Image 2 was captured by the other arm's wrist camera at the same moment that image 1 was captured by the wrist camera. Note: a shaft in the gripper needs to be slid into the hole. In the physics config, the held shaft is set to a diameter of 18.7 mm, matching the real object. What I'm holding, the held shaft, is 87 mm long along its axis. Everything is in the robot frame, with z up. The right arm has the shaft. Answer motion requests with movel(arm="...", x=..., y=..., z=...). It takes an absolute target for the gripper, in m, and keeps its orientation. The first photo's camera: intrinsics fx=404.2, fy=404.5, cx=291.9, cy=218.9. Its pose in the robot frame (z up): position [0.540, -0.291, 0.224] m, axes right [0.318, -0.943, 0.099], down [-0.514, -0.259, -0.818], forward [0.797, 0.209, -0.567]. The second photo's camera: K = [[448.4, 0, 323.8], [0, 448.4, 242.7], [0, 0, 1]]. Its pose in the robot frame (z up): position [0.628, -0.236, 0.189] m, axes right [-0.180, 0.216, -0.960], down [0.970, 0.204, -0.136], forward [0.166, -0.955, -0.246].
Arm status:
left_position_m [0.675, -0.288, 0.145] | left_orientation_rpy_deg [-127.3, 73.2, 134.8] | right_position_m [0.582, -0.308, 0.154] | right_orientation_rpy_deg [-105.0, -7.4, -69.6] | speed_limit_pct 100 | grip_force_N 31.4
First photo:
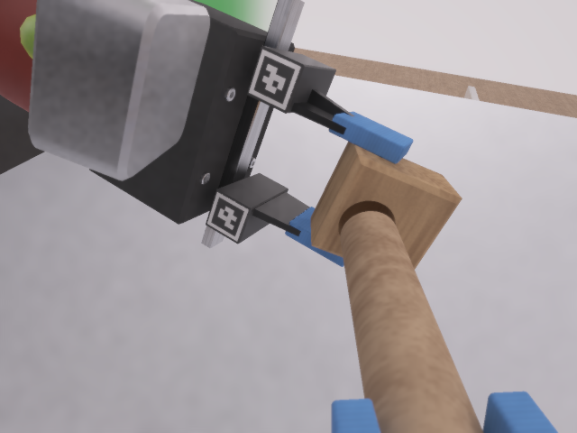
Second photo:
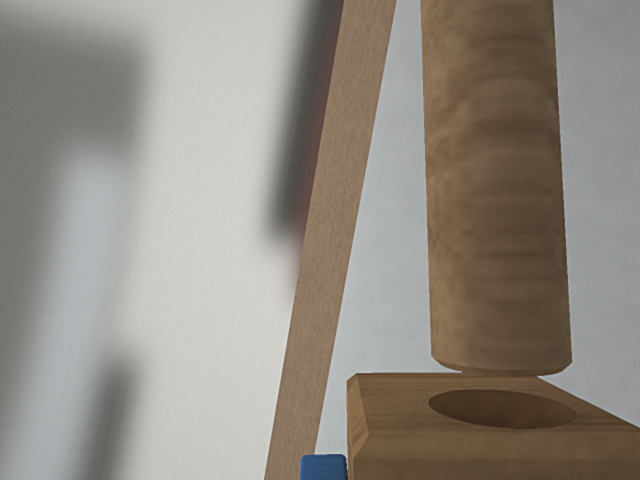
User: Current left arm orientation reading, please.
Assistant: [-127.3, 73.2, 134.8]
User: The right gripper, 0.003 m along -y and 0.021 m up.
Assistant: movel(arm="right", x=0.582, y=-0.311, z=0.175)
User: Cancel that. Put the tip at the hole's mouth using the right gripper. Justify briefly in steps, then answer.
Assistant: Now at [0.582, -0.308, 0.154]
Move by [0.006, 0.001, -0.001]
x: 0.582 + 0.006 = 0.588
y: -0.308 + 0.001 = -0.307
z: 0.154 - 0.001 = 0.153
=> movel(arm="right", x=0.588, y=-0.307, z=0.153)
